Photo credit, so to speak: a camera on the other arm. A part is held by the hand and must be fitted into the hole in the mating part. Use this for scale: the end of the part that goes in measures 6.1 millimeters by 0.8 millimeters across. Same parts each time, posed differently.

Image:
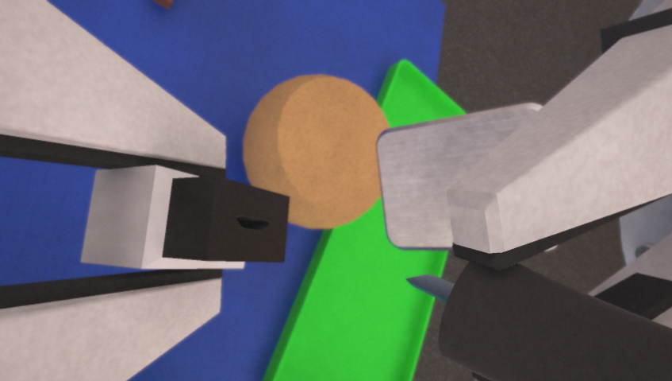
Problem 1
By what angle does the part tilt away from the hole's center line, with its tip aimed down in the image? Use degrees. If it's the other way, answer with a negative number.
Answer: -18
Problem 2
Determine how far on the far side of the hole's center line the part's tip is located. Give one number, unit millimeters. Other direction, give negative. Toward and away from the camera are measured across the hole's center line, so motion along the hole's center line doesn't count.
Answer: +3.6
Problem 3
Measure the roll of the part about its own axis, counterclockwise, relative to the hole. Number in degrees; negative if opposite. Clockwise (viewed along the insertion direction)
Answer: +8
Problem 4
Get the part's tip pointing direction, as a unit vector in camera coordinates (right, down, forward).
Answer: [-0.72, -0.25, 0.65]

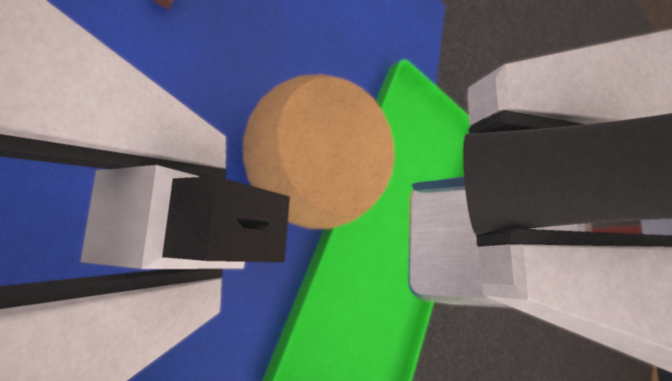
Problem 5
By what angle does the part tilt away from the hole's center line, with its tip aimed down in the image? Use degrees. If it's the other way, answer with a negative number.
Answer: +4
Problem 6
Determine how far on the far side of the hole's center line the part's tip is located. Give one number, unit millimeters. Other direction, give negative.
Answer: +6.4
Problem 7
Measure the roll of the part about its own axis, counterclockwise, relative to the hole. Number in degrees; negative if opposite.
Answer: +3
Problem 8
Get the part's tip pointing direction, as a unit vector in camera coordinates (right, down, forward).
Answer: [-0.90, 0.09, 0.44]

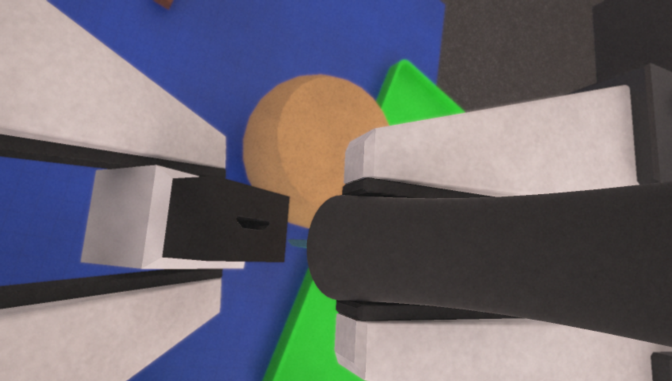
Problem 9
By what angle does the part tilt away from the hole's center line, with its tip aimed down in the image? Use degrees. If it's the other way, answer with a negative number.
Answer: 0
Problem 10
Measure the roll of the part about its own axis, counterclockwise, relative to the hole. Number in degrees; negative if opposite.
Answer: -3
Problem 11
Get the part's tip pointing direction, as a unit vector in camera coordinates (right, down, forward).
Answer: [-0.79, 0.05, 0.61]

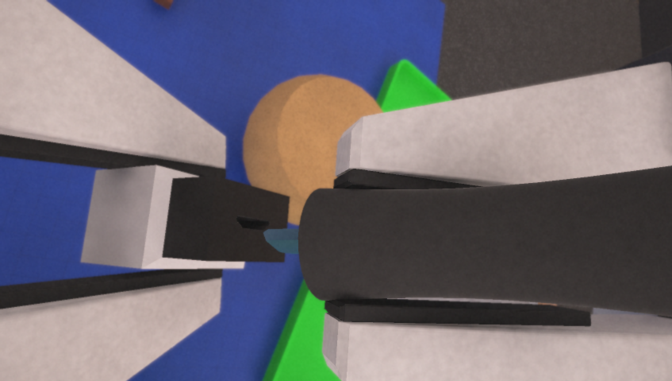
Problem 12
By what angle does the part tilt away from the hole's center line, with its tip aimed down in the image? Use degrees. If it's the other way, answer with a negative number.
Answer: +3
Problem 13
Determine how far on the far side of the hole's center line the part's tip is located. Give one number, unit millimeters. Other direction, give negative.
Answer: -4.8
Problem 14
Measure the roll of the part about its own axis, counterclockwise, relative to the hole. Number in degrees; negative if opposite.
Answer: -21
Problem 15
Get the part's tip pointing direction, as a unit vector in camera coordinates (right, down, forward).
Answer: [-0.92, 0.06, 0.38]

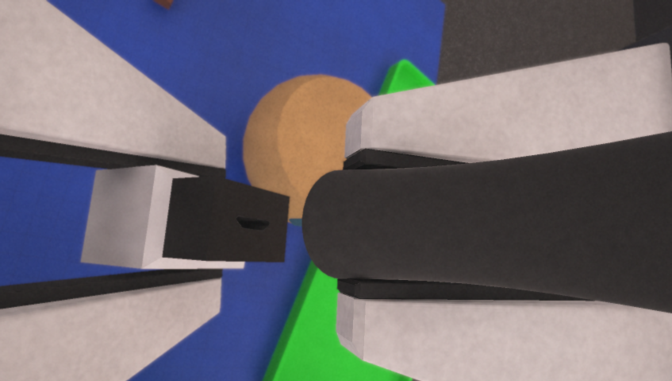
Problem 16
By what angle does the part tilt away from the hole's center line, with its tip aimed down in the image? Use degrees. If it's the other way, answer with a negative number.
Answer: +1
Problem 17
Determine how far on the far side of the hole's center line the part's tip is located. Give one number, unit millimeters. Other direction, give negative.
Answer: -1.4
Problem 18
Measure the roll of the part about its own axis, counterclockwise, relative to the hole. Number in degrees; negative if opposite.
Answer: +1
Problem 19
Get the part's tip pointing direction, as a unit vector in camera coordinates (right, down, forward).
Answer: [-0.74, 0.07, 0.67]
